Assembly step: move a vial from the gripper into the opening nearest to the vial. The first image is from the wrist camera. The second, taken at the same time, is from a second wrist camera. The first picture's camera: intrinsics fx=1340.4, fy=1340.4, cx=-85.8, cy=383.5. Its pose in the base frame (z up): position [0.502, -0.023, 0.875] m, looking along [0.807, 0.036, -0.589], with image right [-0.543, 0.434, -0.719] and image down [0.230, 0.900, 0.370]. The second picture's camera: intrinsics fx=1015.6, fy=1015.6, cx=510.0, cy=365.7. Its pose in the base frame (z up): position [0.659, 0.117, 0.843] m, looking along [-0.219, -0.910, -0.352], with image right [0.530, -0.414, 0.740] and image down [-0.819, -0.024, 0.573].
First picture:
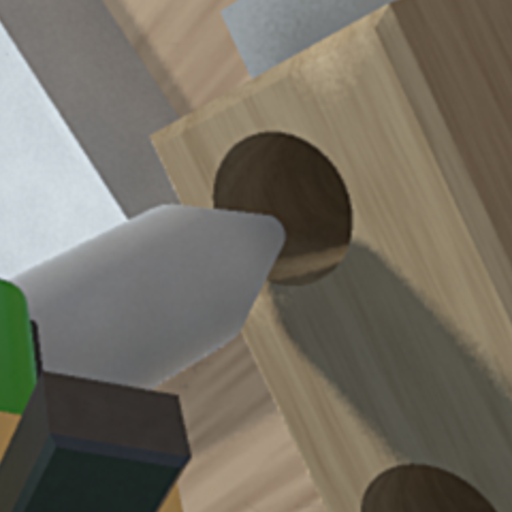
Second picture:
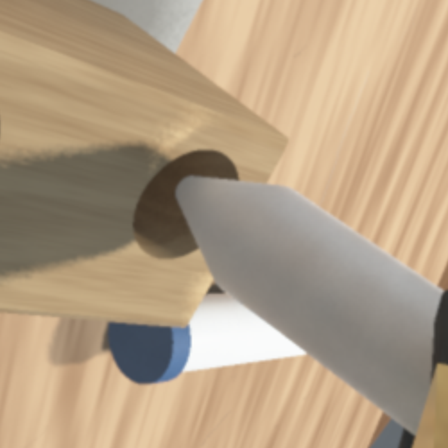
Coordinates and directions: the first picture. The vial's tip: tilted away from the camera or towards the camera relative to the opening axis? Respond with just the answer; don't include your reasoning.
towards

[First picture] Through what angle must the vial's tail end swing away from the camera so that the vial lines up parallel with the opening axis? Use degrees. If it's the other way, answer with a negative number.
-3.1

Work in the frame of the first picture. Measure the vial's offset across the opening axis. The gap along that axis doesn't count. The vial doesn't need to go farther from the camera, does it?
No, it doesn't.

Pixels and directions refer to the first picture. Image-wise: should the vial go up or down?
Up

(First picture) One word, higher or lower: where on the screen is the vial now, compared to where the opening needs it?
lower
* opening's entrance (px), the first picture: x=280, y=210
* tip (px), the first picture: x=269, y=232
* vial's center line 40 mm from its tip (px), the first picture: x=66, y=342
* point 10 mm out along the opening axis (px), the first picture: x=236, y=233
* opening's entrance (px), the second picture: x=188, y=205
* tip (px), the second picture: x=187, y=189
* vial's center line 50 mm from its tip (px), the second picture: x=406, y=345
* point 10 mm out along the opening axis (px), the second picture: x=226, y=236
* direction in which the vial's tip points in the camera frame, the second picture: [-0.77, -0.53, 0.37]
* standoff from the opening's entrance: 0.3 mm
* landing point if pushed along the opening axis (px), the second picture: x=186, y=188
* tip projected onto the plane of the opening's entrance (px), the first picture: x=270, y=232
